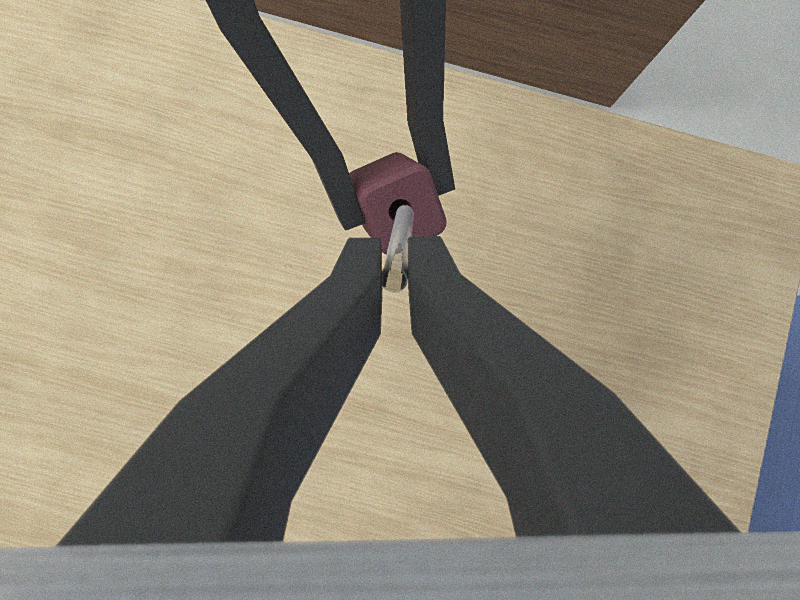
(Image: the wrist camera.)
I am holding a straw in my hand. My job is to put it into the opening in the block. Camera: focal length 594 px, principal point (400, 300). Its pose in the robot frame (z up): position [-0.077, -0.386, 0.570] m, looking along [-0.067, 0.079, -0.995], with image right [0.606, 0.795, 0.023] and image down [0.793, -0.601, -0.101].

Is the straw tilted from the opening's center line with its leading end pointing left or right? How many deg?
17 degrees right

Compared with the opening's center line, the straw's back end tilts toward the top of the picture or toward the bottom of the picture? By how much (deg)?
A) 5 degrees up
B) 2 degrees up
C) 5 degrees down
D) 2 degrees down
B

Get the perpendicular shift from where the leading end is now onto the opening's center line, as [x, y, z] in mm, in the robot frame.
[0.3, -0.3, -0.2]

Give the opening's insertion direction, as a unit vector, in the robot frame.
[-0.50, 0.09, -0.86]
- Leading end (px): (405, 214)
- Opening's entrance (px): (400, 210)
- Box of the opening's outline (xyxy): [388, 198, 411, 222]
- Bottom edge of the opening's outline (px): (400, 222)
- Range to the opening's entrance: 23.4 cm
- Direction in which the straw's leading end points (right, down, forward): [0.04, -0.34, 0.94]
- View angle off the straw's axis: 12 degrees
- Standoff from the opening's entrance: 7.0 mm
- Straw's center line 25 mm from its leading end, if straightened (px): (424, 231)
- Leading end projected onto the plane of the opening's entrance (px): (400, 209)
